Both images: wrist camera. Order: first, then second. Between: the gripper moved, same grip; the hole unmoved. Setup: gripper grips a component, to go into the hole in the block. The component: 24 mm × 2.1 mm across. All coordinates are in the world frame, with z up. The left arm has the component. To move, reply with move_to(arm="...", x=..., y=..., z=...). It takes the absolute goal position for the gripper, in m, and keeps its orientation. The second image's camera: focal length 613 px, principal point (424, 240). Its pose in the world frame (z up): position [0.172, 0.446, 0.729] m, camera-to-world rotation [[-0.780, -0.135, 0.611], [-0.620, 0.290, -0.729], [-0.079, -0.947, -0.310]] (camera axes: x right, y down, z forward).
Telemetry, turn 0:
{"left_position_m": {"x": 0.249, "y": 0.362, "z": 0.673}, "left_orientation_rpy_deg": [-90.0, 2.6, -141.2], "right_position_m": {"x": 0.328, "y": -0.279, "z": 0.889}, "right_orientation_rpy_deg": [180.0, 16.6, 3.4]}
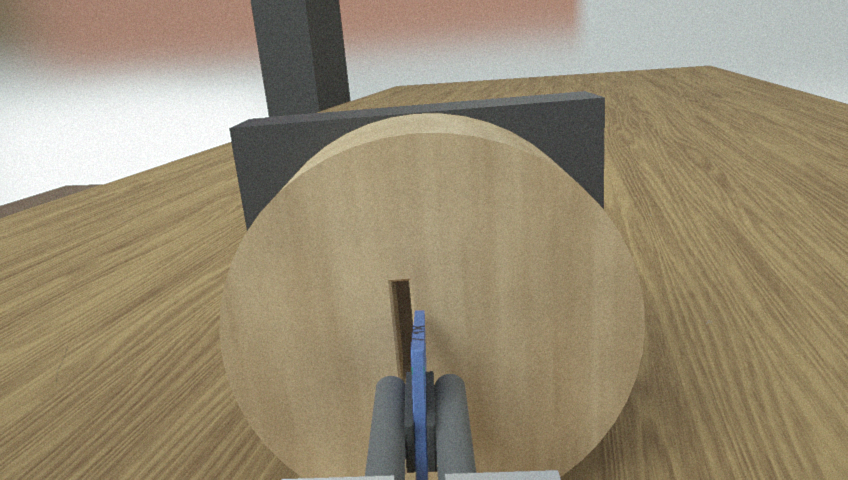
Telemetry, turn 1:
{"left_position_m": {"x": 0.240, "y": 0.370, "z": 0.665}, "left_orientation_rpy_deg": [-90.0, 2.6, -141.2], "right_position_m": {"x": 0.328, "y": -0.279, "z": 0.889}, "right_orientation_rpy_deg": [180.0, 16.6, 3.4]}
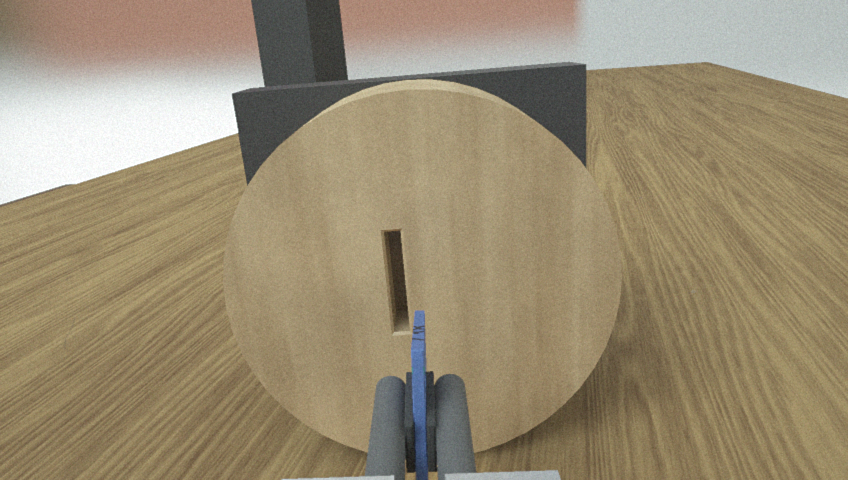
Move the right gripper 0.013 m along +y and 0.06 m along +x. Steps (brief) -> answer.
Now at {"x": 0.328, "y": -0.279, "z": 0.889}
Move by {"x": 0.060, "y": 0.013, "z": 0.000}
x: 0.328 + 0.060 = 0.388
y: -0.279 + 0.013 = -0.266
z: 0.889 + 0.000 = 0.889
Final answer: move_to(arm="right", x=0.388, y=-0.266, z=0.889)
